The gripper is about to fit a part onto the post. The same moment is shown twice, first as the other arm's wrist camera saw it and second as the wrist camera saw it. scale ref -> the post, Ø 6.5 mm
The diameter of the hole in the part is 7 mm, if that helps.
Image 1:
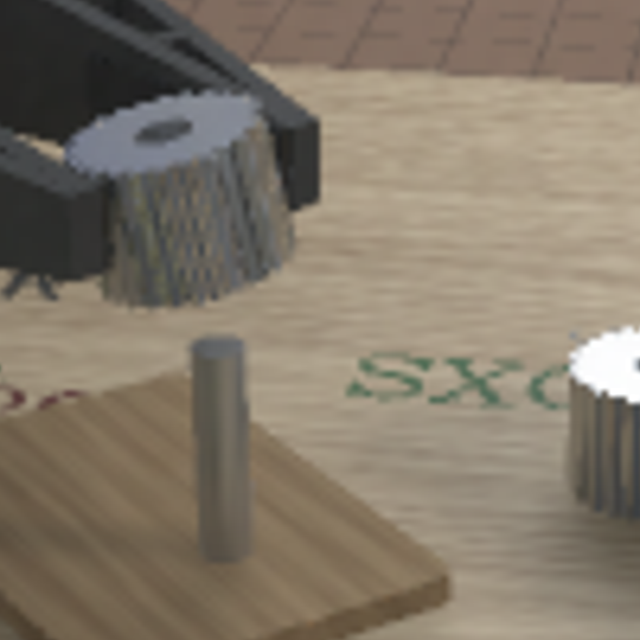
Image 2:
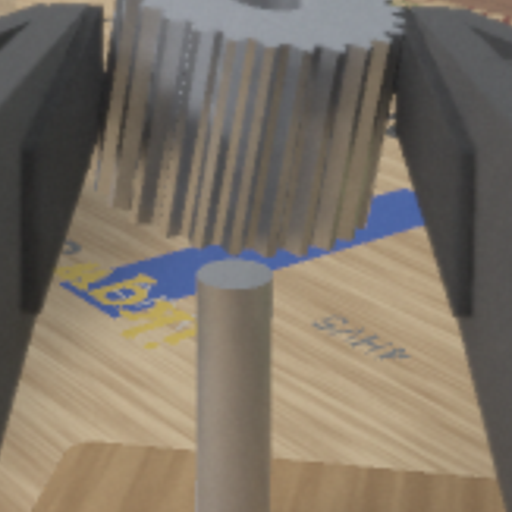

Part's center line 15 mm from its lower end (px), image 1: [166, 145]
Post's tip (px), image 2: [234, 274]
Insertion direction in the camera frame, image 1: [-0.02, 0.90, 0.43]
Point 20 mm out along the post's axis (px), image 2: [236, 43]
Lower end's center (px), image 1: [198, 264]
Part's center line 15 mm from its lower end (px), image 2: [260, 14]
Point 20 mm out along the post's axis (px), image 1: [210, 184]

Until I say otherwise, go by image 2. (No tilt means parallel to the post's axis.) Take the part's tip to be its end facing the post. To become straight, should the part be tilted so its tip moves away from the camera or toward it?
It should be tilted so its tip moves toward the camera.

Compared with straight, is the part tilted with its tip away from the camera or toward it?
It's tilted with its tip away from the camera.
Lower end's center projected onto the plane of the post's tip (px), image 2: [229, 290]
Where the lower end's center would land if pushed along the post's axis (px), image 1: [201, 335]
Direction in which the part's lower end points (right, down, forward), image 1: [0.17, 0.87, 0.45]

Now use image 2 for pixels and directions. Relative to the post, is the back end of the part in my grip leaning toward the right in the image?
Yes
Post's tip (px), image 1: [217, 346]
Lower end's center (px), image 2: [229, 185]
